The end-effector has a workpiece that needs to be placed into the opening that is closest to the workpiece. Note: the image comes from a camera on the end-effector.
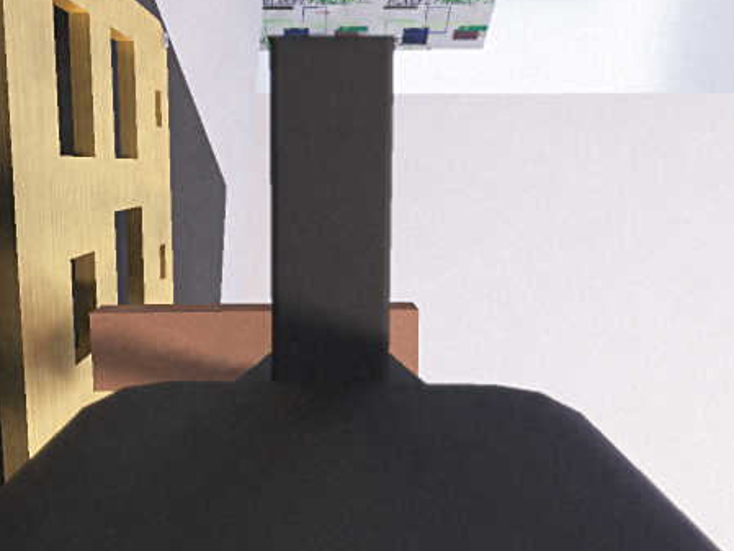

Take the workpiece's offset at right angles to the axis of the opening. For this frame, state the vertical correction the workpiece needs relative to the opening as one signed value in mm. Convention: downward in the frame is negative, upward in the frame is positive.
+10 mm
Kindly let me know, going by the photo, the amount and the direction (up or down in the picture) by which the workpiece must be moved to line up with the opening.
Up, 10 mm
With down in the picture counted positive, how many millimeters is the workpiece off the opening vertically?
10 mm
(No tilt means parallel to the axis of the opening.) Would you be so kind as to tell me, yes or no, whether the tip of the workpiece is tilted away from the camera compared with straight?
No
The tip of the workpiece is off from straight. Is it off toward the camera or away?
toward
